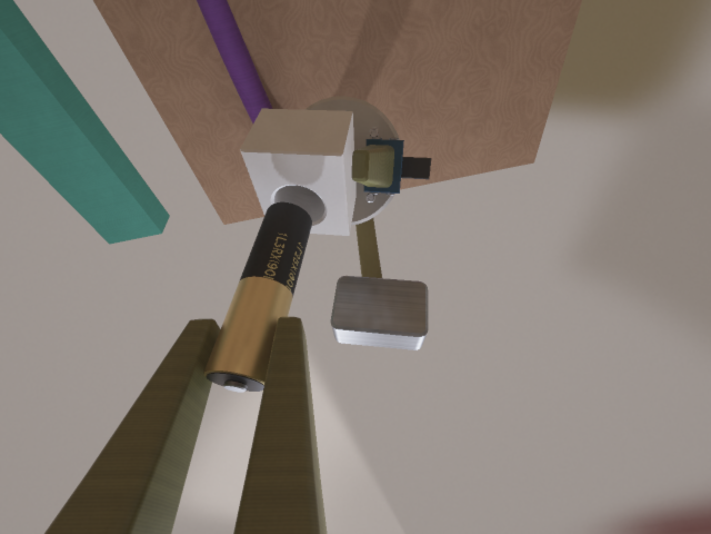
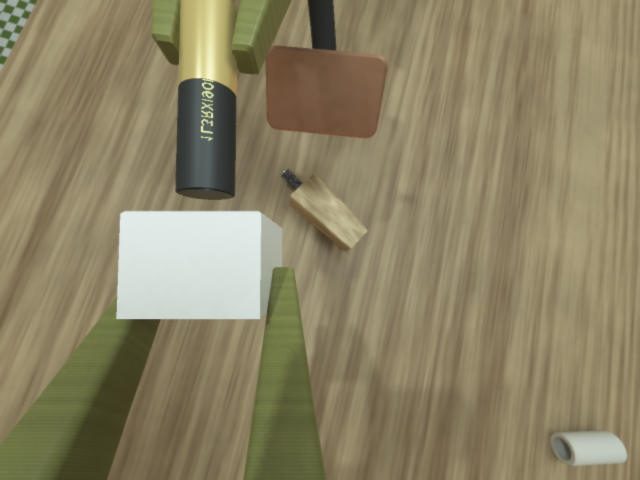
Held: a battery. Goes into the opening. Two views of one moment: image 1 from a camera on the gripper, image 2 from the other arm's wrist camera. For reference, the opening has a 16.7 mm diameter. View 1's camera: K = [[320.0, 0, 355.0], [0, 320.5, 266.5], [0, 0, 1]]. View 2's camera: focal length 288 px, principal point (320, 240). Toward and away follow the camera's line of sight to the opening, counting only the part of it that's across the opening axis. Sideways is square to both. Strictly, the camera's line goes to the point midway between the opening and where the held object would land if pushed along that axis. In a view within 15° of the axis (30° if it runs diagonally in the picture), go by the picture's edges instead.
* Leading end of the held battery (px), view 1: (289, 218)
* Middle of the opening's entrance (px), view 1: (299, 207)
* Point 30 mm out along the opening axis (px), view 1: (274, 285)
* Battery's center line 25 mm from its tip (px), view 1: (267, 286)
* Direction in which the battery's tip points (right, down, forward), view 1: [0.12, -0.81, 0.58]
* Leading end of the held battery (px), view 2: (206, 195)
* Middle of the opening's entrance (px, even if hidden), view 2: (209, 219)
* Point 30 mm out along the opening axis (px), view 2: (211, 103)
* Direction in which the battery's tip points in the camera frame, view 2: [0.00, 1.00, -0.05]
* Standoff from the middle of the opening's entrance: 6.4 mm
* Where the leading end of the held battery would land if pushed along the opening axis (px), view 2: (205, 219)
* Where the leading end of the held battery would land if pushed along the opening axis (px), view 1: (294, 204)

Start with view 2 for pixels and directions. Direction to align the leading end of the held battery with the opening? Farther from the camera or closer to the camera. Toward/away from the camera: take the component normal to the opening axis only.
Closer
